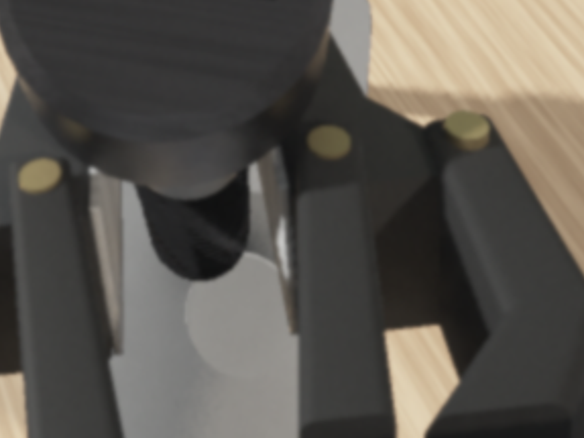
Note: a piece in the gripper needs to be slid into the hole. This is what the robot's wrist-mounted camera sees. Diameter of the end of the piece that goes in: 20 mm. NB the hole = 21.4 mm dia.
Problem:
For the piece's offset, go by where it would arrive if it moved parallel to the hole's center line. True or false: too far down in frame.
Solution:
False

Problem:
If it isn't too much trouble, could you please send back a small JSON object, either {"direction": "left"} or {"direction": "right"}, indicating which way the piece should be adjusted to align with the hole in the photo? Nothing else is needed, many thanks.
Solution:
{"direction": "right"}

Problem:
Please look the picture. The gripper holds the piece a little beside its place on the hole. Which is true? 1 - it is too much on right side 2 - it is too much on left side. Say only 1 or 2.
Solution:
2
